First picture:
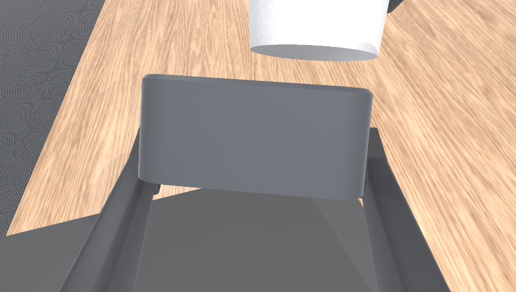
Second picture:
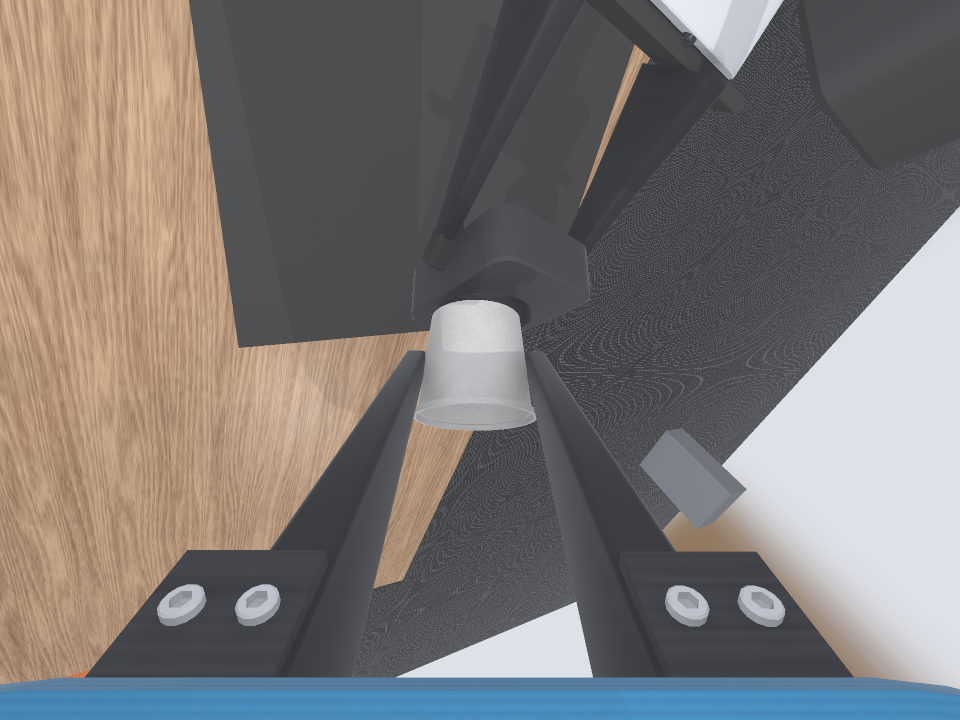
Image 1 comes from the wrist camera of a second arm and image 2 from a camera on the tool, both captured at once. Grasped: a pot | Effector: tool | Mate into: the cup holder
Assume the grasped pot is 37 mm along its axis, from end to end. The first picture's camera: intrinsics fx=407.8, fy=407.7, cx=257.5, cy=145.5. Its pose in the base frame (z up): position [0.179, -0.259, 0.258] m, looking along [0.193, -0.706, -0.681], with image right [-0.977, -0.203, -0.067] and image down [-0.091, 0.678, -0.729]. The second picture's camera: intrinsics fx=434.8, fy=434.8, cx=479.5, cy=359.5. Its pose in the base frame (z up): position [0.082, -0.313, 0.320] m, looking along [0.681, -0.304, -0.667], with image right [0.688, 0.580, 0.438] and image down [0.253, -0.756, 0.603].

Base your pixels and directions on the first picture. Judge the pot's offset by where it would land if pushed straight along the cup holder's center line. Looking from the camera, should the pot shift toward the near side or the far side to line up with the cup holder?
Far side
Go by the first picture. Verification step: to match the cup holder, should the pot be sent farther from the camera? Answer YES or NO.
YES
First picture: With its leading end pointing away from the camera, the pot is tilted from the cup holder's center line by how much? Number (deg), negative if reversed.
0
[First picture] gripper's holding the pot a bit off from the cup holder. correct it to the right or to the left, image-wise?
to the left
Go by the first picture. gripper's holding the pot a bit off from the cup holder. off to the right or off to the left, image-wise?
to the right
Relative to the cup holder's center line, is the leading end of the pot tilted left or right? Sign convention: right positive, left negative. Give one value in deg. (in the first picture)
0
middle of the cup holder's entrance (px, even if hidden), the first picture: (266, 87)
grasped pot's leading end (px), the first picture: (312, 54)
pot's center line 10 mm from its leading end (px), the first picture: (316, 14)
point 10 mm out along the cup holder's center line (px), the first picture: (269, 51)
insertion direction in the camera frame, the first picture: [-0.07, 0.99, 0.11]
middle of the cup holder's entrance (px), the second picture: (484, 316)
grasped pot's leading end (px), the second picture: (475, 320)
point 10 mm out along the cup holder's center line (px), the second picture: (484, 338)
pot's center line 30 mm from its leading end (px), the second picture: (475, 398)
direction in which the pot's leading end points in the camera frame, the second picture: [0.00, -0.94, 0.35]
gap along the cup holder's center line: 9 mm
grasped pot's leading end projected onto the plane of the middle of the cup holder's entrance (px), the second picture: (476, 299)
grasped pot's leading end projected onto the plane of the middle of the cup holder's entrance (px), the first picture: (309, 89)
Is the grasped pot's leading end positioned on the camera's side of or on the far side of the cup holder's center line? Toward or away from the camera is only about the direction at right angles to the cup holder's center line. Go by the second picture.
camera's side
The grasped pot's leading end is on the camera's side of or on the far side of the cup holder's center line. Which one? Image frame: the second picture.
camera's side
